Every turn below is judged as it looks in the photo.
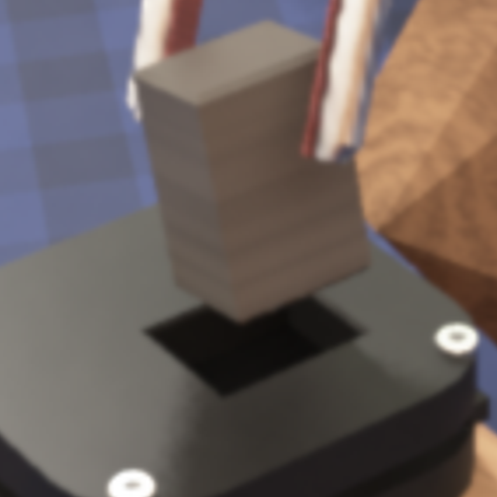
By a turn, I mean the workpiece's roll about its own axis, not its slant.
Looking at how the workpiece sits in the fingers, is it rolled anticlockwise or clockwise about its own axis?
clockwise
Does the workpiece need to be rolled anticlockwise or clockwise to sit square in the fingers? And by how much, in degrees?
27 deg anticlockwise
